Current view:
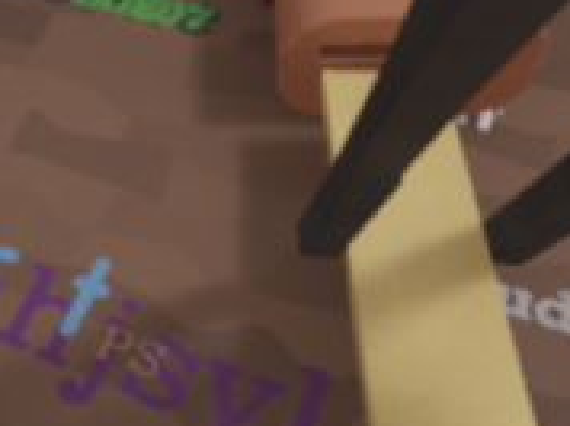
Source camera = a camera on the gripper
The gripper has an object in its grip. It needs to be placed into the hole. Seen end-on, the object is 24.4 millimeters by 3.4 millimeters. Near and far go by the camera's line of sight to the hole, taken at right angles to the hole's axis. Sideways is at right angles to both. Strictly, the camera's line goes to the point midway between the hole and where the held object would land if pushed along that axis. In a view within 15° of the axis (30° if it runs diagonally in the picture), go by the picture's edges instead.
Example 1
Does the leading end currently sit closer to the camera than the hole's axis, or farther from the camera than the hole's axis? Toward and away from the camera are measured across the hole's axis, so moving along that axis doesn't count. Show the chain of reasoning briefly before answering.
Leading end at (378, 77), hole at (381, 52)
Gap along the axis ≈ 4.1 mm
Pushed straight in, it lands at (377, 64)
Its miss has a component of 11.0 px farther from the camera
Scale that way ≈ 3.15 px/mm
Offset = 11.0 / 3.15 = 3.5 mm
Answer: farther
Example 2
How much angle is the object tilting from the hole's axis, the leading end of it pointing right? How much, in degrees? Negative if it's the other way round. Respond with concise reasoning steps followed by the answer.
Leading end at (378, 77)
50 mm back along its center line: (417, 266)
If it were straight, that would be at (405, 274)
The difference has a component of 12.5 px right
At about 6.04 px/mm, that's 12.5 / 6.04 = 2.1 mm
Its back end leans asin(2.1 / 50) = 2° that way, so its leading end points left
Answer: -2
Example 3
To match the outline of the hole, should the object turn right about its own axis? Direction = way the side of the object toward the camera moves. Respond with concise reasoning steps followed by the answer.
Across its leading end, its midline runs from (320, 76) to (438, 79)
Matched to the hole, that would run from (320, 79) to (439, 76)
So it's rolled about 5° right
Answer: no
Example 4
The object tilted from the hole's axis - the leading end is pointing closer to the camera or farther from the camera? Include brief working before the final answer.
Leading end at (378, 77)
50 mm back along its center line: (417, 266)
If it were straight, that would be at (405, 274)
The difference has a component of 6.4 px closer to the camera
At about 2.74 px/mm, that's 6.4 / 2.74 = 2.3 mm
Its back end leans asin(2.3 / 50) = 3° that way, so its leading end points farther from the camera
Answer: farther
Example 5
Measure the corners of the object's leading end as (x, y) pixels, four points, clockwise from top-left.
(322, 70), (440, 73), (435, 85), (319, 81)
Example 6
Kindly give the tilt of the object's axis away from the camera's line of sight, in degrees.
45°
